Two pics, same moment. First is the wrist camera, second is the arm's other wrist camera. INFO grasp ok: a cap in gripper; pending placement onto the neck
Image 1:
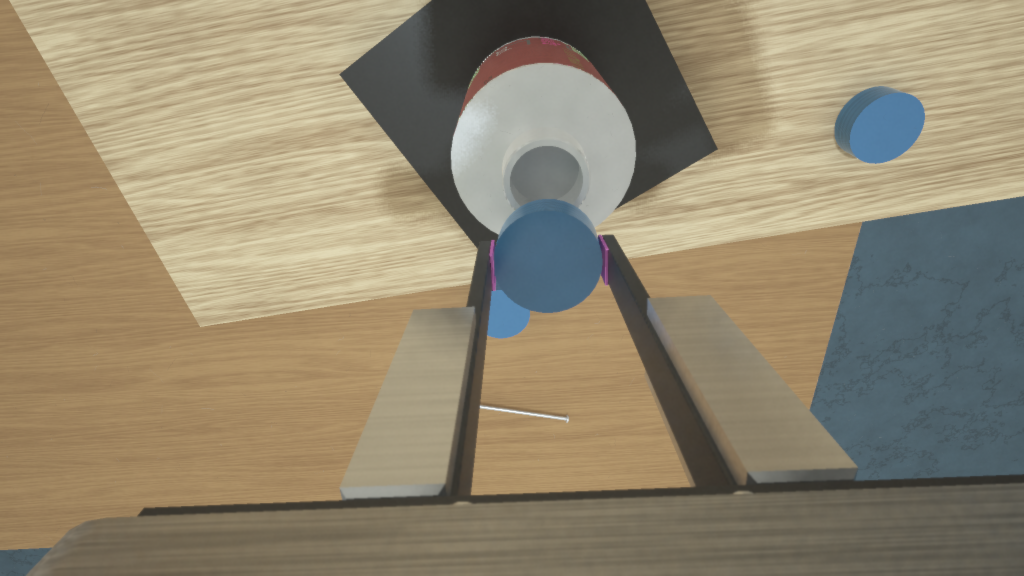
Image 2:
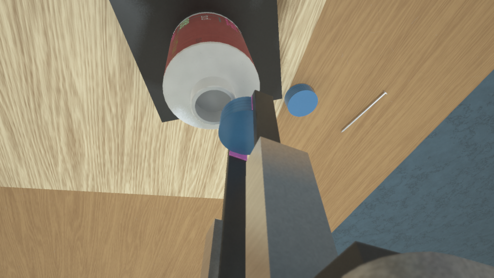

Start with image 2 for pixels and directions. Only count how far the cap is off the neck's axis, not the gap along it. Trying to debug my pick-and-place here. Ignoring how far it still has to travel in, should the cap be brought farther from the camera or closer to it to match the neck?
Closer

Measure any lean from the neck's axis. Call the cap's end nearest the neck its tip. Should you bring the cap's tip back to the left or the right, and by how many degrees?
The left, 9°

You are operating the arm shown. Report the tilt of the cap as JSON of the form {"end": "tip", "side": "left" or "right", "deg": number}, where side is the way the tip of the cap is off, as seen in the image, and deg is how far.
{"end": "tip", "side": "right", "deg": 9}

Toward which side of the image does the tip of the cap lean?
Right

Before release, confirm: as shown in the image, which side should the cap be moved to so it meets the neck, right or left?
Left

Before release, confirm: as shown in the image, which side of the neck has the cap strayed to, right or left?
Right

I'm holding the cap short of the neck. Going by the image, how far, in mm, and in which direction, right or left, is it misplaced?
19.8 mm, right
